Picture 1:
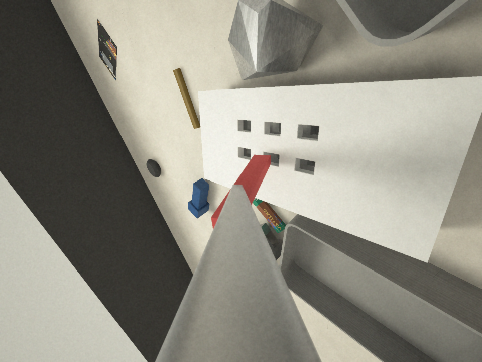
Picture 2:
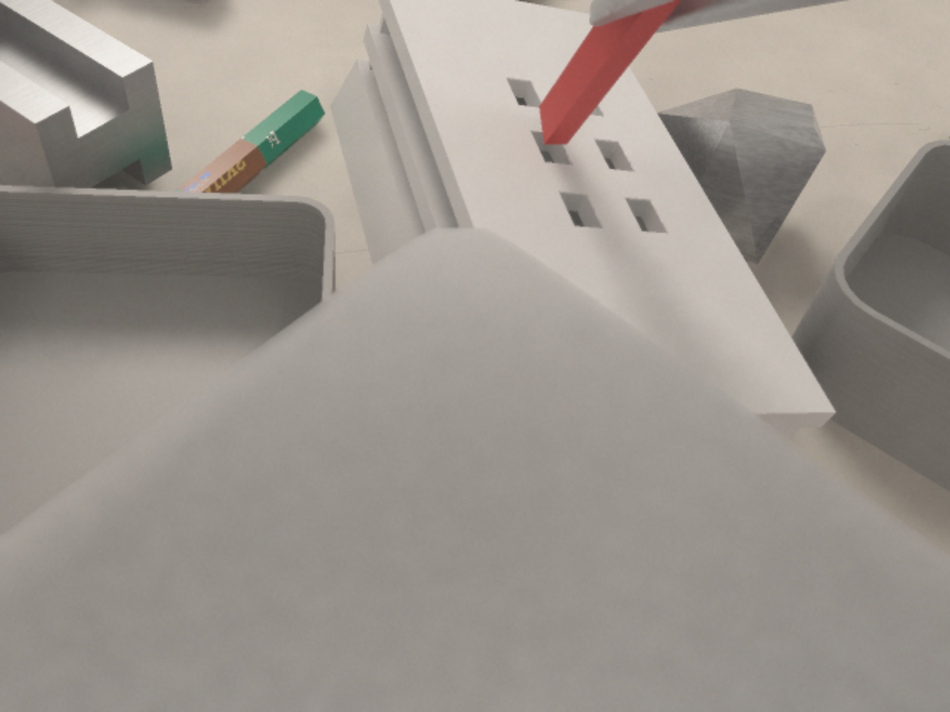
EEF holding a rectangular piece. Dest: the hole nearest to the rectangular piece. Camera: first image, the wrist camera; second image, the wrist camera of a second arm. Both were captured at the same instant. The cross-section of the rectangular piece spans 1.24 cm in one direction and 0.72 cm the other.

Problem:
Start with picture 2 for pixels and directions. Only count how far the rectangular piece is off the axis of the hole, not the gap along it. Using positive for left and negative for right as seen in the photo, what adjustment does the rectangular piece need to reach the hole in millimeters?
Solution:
-2 mm

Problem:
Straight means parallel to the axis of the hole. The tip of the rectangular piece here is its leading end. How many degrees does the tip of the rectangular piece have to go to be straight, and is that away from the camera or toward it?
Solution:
26.5°, toward the camera

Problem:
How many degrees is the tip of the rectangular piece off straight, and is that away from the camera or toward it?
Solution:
26.5°, away from the camera

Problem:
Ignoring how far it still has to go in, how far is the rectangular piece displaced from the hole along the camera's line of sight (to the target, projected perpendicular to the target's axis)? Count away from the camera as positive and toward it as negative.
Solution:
+4 mm

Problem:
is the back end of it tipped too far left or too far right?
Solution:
right
